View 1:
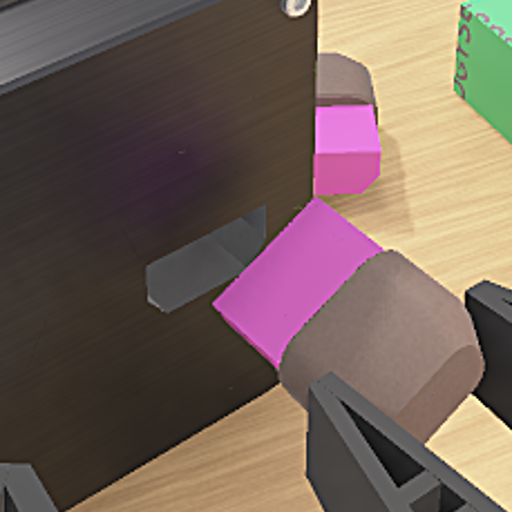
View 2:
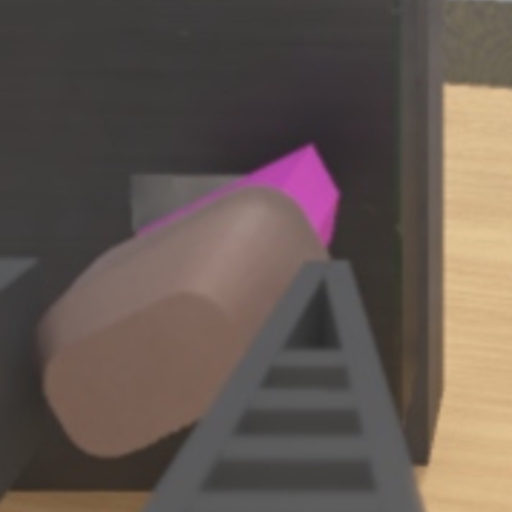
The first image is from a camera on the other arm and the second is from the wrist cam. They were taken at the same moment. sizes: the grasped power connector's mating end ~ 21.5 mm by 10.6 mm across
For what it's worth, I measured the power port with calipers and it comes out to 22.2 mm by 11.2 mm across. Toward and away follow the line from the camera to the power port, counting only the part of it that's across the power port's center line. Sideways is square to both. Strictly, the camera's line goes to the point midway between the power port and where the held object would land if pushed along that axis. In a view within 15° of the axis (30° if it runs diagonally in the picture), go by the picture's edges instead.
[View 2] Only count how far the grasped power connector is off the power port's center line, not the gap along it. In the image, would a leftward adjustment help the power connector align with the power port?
Yes
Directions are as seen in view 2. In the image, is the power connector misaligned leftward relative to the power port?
No
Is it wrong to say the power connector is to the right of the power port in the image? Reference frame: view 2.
No
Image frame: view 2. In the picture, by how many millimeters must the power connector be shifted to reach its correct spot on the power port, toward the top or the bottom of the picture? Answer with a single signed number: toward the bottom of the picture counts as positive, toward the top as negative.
+3 mm
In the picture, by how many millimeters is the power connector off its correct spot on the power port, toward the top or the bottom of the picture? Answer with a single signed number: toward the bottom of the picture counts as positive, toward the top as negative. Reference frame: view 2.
-3 mm
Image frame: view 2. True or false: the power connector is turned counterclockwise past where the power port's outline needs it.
True
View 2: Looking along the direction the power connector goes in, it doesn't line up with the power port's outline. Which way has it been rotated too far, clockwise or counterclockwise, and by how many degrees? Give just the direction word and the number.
counterclockwise 28
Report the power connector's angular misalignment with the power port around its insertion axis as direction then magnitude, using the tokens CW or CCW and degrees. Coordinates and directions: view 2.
CCW 28
